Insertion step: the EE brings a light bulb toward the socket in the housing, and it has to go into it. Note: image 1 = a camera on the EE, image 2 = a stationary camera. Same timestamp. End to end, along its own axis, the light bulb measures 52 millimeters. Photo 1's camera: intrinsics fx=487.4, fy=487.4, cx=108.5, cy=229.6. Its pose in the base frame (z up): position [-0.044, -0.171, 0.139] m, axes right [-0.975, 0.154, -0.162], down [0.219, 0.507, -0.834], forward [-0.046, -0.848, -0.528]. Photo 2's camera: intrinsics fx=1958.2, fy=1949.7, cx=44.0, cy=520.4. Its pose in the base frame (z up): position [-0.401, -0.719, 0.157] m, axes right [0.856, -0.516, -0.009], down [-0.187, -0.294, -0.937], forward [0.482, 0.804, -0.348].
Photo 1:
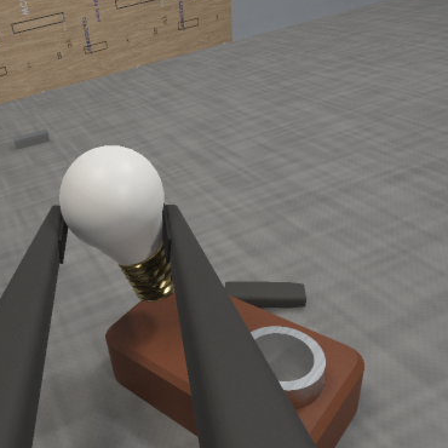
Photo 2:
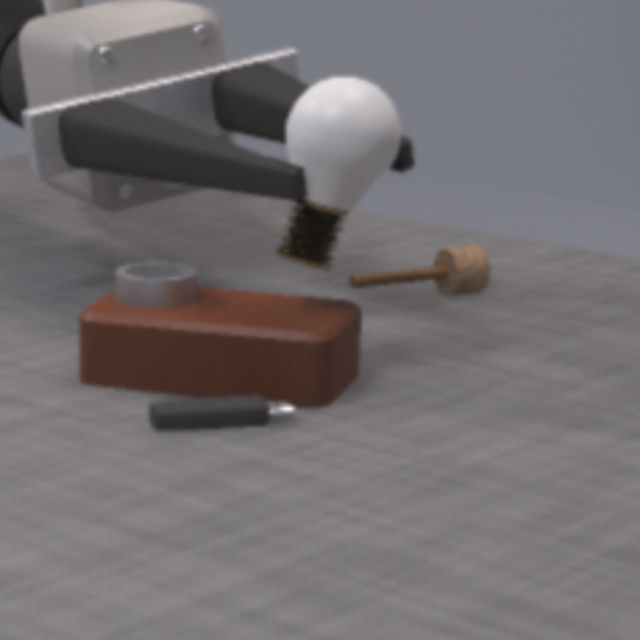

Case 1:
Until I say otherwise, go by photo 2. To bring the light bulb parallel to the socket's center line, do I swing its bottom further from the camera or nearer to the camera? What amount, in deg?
further, 7°

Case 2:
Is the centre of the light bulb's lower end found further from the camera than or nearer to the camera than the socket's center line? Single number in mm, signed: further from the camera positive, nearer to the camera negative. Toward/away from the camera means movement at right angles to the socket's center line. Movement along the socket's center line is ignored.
-12.7

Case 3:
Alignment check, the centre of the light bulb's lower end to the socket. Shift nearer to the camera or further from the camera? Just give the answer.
further

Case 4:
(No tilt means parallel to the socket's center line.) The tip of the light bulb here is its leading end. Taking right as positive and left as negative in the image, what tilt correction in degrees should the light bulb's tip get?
15°

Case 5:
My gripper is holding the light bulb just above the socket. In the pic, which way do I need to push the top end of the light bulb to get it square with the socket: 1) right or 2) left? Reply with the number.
2

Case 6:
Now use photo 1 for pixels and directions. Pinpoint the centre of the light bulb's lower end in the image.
(159, 285)

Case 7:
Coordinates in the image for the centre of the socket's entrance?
(280, 356)

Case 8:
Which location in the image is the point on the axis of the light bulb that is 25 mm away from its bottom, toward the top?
(127, 227)

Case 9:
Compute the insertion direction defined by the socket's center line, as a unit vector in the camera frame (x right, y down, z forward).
[0.16, 0.83, 0.53]

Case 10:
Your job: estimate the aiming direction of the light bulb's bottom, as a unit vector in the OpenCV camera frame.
[0.44, 0.77, 0.47]

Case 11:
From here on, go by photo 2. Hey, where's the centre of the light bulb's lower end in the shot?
(303, 262)

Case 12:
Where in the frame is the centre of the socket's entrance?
(156, 271)

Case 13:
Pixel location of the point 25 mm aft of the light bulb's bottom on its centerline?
(330, 174)

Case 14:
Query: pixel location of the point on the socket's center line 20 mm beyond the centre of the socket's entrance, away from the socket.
(157, 202)

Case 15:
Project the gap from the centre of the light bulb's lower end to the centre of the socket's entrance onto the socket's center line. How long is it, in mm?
6.0 mm

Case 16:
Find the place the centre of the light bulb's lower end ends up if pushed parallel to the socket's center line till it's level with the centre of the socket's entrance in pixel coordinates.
(302, 283)

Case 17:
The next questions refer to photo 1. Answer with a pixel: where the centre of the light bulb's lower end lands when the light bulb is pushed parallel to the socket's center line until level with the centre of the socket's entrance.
(161, 299)

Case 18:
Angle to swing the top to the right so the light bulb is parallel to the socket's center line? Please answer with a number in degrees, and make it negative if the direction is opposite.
17

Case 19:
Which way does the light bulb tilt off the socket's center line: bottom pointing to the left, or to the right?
right
